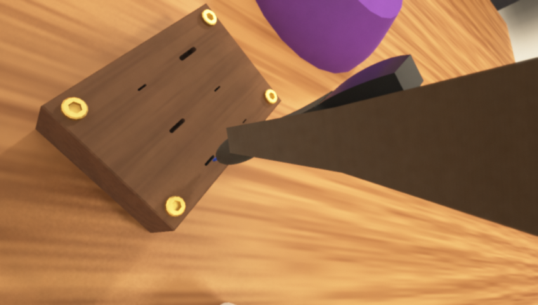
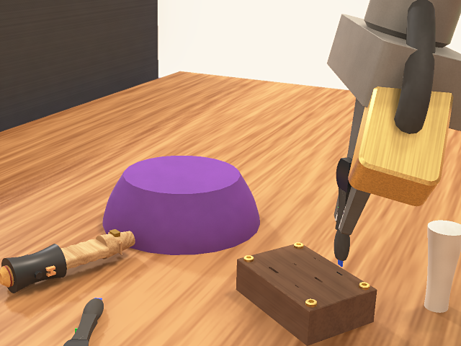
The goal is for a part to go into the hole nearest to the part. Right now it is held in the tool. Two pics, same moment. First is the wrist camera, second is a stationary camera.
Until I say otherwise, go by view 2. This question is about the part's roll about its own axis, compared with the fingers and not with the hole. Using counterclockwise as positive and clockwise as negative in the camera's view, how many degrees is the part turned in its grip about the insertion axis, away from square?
+22°
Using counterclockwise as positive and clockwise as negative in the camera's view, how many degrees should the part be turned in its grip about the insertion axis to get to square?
-22°
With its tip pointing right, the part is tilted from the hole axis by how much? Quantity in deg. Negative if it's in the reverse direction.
0
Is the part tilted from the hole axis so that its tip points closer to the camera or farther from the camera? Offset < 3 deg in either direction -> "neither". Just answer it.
neither
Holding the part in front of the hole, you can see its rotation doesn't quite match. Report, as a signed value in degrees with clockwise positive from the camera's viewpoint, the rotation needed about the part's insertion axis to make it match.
-9 degrees
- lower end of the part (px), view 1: (217, 157)
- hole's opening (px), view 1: (209, 160)
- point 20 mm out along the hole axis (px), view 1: (240, 147)
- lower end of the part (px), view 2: (340, 265)
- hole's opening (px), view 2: (339, 273)
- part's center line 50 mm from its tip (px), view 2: (346, 190)
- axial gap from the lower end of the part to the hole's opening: 6 mm
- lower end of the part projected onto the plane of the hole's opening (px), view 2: (339, 273)
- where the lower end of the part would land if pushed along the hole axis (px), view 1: (209, 160)
